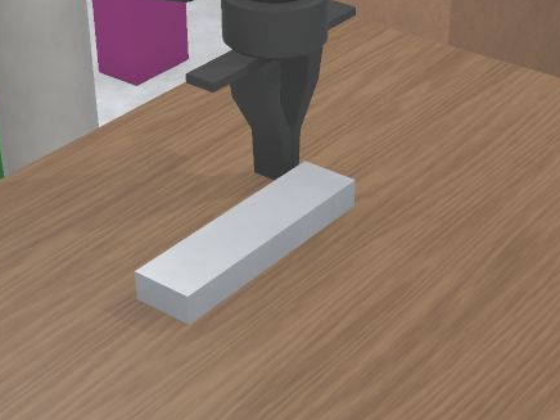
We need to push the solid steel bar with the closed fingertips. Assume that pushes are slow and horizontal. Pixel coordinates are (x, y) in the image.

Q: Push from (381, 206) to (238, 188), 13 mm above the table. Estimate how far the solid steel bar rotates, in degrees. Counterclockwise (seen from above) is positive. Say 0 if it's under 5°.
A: 44
